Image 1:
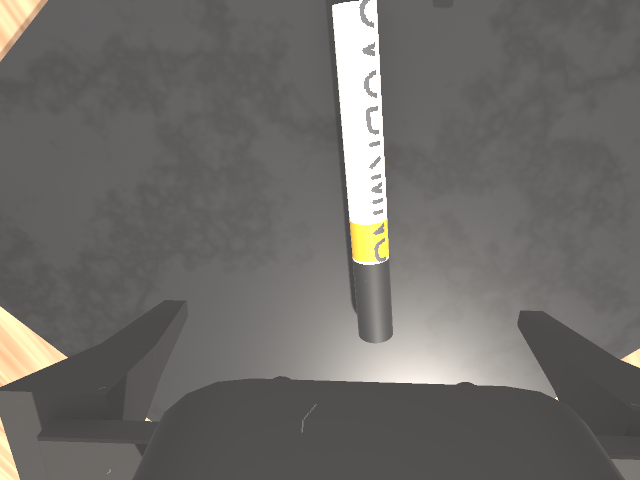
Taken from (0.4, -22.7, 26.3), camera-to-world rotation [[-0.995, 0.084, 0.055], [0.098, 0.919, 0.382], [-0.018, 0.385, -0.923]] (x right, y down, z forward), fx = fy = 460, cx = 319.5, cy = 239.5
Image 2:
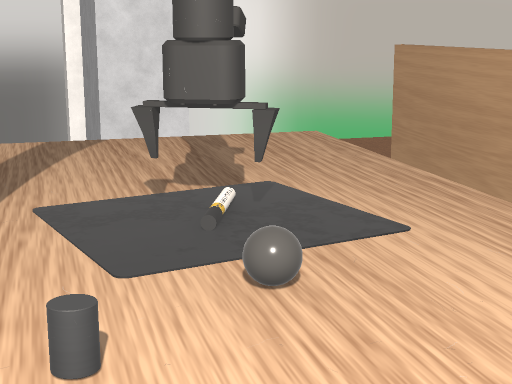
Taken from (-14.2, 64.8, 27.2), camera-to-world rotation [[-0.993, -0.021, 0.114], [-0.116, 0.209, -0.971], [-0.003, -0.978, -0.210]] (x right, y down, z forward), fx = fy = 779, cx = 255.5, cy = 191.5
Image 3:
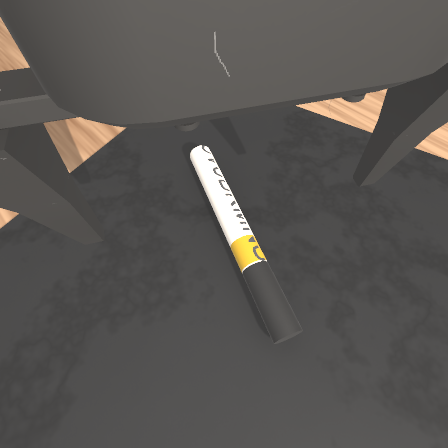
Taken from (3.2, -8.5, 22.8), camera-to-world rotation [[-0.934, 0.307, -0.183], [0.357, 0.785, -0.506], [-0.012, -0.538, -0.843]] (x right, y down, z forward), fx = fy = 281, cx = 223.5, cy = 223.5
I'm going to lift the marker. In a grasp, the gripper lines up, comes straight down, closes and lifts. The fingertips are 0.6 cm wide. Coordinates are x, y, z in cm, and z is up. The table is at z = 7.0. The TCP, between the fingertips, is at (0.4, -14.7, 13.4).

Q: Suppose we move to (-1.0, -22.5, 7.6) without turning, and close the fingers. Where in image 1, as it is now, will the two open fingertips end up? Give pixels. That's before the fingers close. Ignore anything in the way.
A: (225, 43) and (511, 50)

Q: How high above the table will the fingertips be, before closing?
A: 0.6 cm

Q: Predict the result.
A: It's held firmly, and lifts cleanly.

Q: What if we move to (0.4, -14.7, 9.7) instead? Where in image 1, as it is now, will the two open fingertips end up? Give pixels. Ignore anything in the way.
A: (213, 259) and (483, 267)

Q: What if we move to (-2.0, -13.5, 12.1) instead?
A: (269, 314) and (569, 323)

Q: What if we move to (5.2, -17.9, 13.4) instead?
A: (9, 230) and (361, 240)

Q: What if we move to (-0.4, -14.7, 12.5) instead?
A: (218, 292) and (533, 301)

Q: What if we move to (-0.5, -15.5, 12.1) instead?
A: (219, 265) and (532, 274)
